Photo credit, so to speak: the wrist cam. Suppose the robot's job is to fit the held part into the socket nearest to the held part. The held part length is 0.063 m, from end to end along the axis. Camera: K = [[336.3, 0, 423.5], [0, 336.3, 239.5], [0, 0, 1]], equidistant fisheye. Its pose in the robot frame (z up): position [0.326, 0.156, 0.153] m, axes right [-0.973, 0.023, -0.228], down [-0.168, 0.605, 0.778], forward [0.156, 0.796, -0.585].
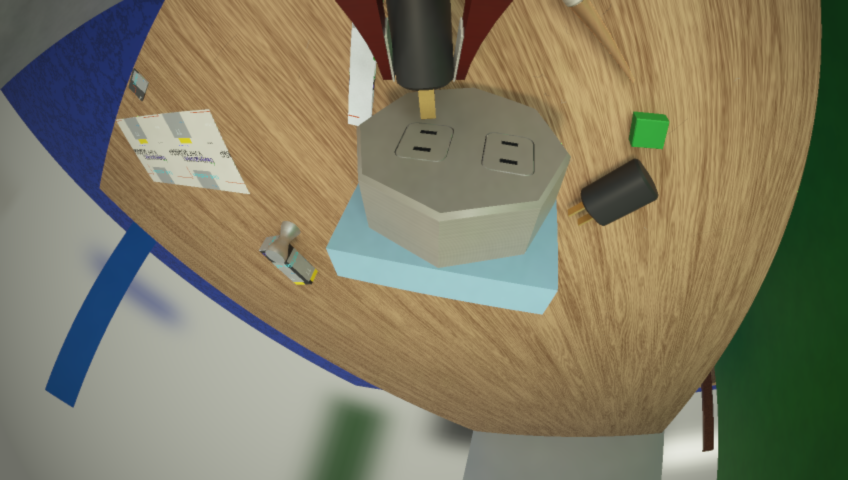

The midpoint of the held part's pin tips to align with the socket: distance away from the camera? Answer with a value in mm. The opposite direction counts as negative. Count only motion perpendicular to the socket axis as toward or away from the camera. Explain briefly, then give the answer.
Tip at [428, 111], socket at [425, 140]
Gap along the axis ≈ 8.4 mm
Pushed straight in, it lands at [428, 127]
Its miss has a component of 12.9 px farther from the camera
Scale that way ≈ 1.27 px/mm
Offset = 12.9 / 1.27 = 10.2 mm
So: -10.2

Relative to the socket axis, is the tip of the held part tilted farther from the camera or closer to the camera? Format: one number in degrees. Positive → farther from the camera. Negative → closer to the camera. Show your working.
Tip at [428, 111]
30 mm back along its center line: [422, 47]
If it were straight, that would be at [427, 48]
The difference has a component of 1.7 px farther from the camera
At about 0.83 px/mm, that's 1.7 / 0.83 = 2.0 mm
Its back end leans asin(2.0 / 30) = 4° that way, so its tip points closer to the camera
So: -4

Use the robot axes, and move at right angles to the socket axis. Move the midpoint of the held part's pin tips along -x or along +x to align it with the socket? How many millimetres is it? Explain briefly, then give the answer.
Move right ≈ -1.5 mm, along [-0.97, 0.00, -0.23]
Move farther from the camera ≈ -10.1 mm, along [0.23, 0.00, -0.97]
x: -1.5 × -0.97 + -10.1 × 0.23 = -0.9 mm
So: 0.9 mm -x

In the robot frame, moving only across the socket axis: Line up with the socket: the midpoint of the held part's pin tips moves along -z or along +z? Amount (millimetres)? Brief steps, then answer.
Move right ≈ -1.5 mm, along [-0.97, 0.00, -0.23]
Move farther from the camera ≈ -10.1 mm, along [0.23, 0.00, -0.97]
z: -1.5 × -0.23 + -10.1 × -0.97 = 10.1 mm
So: 10.1 mm +z

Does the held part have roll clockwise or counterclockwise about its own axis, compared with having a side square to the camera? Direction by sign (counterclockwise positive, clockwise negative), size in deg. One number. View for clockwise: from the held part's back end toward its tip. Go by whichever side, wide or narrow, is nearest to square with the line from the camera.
-2

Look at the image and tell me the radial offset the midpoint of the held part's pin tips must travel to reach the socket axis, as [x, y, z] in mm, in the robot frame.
[-0.9, 0.0, 10.2]

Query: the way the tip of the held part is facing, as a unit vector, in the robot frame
[-0.07, 1.00, 0.05]

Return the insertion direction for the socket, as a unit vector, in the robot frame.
[0.00, 1.00, 0.00]

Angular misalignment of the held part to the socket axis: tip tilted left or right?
right

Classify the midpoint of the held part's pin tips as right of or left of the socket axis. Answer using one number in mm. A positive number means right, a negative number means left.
1.5

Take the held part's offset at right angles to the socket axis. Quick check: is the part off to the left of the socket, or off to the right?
It's off to the right.

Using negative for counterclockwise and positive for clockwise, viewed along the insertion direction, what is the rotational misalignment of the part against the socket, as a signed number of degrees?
-13°

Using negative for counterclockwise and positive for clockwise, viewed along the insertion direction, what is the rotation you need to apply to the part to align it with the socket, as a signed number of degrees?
+13°
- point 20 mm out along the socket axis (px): [424, 100]
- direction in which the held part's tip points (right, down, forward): [0.08, 0.65, 0.75]
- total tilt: 5 deg
